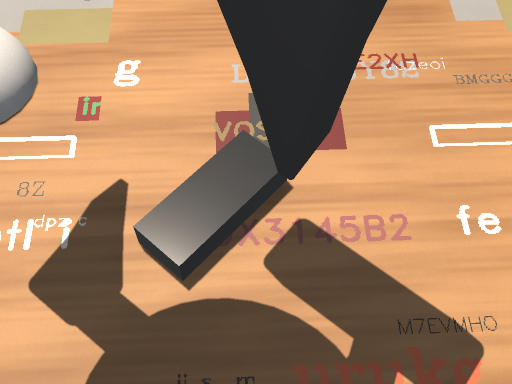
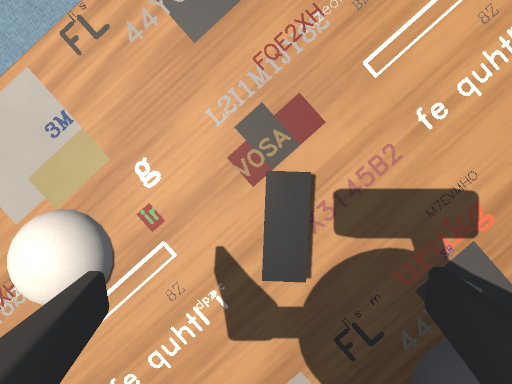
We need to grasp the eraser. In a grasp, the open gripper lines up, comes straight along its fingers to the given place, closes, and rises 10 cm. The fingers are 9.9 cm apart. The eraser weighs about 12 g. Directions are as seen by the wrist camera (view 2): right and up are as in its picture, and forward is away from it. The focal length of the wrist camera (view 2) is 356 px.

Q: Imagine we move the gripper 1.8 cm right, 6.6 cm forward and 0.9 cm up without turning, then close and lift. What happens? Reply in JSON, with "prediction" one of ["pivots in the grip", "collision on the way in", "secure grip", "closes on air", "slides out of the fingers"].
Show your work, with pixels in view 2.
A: Open fingertips: (198, 236) and (399, 233)
Their height above the table: 1.7 cm
Way in: clear.
Between the pads: nothing. They close 0.2 cm short of it.
Answer: {"prediction": "closes on air"}

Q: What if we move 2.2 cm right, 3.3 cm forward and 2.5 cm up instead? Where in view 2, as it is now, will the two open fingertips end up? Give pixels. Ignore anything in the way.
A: (194, 207) and (440, 203)

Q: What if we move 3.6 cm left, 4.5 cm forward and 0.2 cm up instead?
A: (68, 257) and (293, 254)

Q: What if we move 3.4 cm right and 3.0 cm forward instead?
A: (224, 269) and (475, 266)

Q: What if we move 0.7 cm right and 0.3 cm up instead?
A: (128, 279) and (448, 276)
